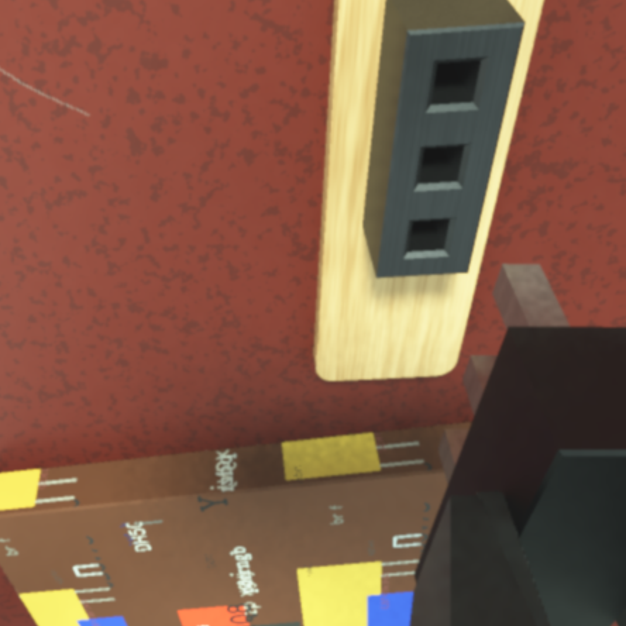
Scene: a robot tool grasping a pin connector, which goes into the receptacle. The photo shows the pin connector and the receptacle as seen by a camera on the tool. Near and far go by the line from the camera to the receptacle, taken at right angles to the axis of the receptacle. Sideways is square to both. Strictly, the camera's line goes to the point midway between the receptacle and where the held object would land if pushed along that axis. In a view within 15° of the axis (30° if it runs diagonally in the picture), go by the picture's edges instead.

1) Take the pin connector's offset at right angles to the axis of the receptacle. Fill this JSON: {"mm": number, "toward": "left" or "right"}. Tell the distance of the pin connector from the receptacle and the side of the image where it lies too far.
{"mm": 4.4, "toward": "left"}

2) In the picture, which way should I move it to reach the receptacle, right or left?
right

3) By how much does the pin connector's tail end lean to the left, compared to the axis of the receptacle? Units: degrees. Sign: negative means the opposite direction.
1

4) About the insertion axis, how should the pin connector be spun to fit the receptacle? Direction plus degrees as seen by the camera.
CCW 4°

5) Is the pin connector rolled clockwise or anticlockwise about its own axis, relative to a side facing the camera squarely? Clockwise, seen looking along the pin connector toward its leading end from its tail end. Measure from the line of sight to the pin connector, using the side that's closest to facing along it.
Clockwise
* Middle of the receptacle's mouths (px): (442,167)
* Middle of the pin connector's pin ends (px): (482,367)
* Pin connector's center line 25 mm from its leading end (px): (552,563)
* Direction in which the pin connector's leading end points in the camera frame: [0.01, -0.73, 0.69]
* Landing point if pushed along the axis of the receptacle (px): (411,178)
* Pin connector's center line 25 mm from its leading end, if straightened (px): (556,562)
